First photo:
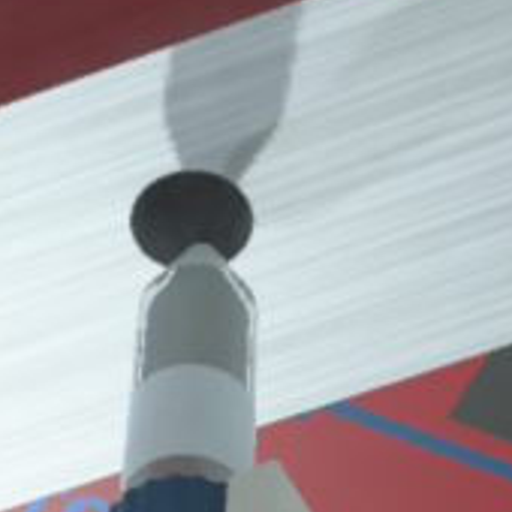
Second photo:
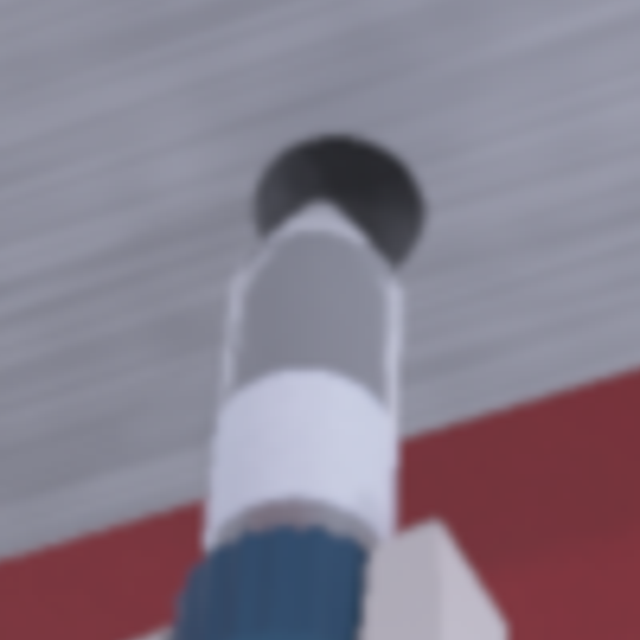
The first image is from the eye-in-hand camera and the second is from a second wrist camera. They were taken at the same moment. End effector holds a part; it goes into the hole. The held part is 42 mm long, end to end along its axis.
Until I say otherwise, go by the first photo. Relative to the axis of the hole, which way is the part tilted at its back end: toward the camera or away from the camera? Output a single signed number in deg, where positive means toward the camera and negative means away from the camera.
2.3
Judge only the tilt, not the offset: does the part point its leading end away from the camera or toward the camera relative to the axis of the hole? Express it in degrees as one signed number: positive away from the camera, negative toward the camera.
2.3
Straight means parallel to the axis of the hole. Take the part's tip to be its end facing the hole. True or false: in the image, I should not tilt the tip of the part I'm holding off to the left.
False
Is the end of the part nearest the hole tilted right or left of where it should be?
right
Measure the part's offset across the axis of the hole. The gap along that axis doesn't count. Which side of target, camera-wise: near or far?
Far.
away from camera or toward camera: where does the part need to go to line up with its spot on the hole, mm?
toward camera, 1.1 mm
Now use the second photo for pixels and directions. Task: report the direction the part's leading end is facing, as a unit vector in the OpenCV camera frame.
[0.01, -0.54, 0.84]
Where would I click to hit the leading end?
(321, 220)
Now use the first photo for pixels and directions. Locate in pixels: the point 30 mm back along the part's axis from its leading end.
(186, 499)
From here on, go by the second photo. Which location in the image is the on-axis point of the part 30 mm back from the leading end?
(298, 559)
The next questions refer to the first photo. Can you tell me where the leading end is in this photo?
(201, 255)
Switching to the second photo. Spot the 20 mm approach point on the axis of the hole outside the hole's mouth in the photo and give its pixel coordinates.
(309, 409)
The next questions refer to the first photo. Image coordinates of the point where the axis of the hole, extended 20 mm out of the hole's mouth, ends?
(192, 382)
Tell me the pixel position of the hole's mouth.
(191, 221)
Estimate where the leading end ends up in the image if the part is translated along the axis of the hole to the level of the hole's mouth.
(201, 233)
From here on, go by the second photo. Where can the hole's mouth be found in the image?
(339, 210)
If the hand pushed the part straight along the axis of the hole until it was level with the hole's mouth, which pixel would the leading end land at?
(325, 193)
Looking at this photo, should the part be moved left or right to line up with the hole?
It should be moved right.
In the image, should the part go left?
No
